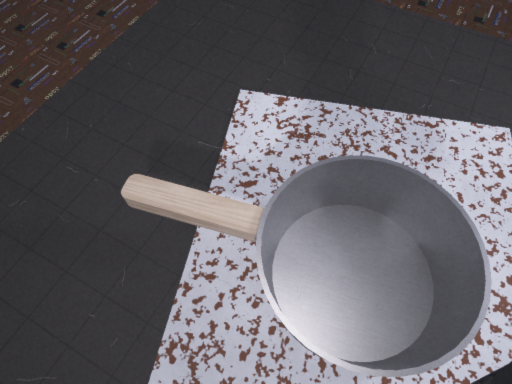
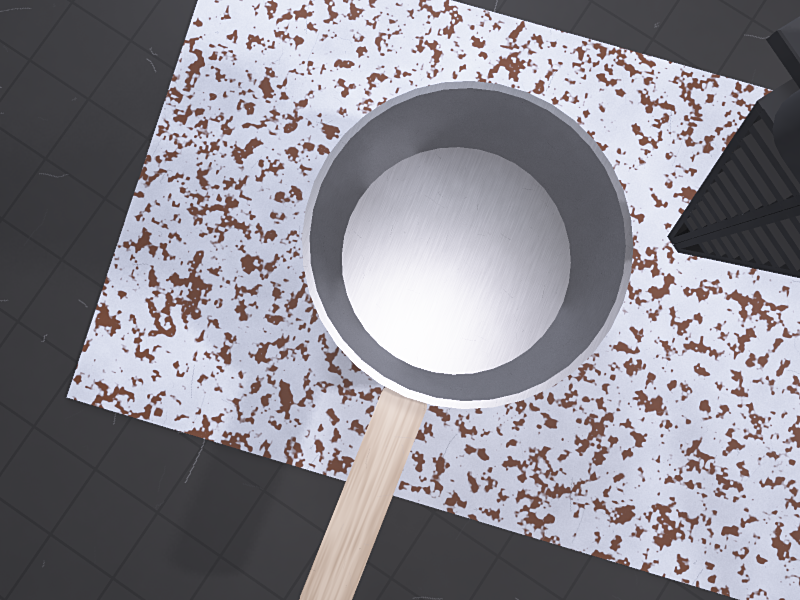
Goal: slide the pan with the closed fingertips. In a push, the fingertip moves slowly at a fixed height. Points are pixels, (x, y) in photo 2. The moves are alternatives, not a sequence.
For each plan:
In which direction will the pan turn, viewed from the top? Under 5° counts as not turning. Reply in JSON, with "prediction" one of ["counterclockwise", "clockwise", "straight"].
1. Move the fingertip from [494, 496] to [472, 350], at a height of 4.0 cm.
{"prediction": "straight"}
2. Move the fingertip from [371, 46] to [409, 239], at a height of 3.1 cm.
{"prediction": "counterclockwise"}
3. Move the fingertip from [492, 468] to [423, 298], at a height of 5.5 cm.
{"prediction": "clockwise"}
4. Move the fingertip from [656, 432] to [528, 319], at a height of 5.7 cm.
{"prediction": "straight"}
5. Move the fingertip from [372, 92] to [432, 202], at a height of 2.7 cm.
{"prediction": "straight"}
